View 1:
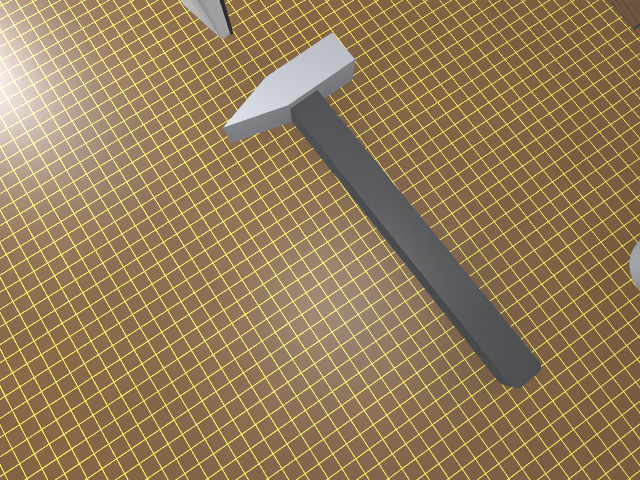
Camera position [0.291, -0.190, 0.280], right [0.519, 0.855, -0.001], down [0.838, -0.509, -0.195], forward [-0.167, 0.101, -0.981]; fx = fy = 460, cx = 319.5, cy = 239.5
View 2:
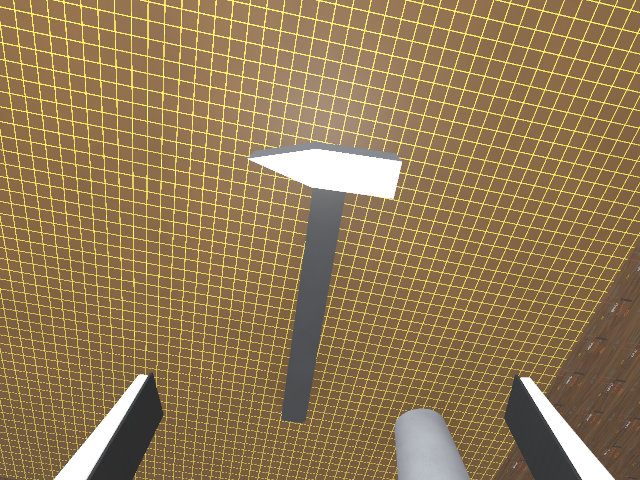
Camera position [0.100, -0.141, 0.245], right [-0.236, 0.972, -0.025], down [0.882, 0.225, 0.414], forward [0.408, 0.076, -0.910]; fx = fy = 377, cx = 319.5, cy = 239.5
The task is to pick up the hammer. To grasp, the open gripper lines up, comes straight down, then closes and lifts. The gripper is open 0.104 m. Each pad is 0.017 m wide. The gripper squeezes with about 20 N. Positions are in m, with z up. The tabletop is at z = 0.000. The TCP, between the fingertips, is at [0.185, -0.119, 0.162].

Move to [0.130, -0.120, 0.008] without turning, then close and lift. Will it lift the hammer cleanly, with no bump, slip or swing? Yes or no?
No

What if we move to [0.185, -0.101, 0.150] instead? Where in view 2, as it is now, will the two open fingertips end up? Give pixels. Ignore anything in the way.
[228, 375] and [544, 377]

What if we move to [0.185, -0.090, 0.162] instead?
[253, 412] and [599, 415]

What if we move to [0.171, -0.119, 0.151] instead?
[177, 332] and [512, 333]

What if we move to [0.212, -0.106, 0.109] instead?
[232, 349] and [459, 350]
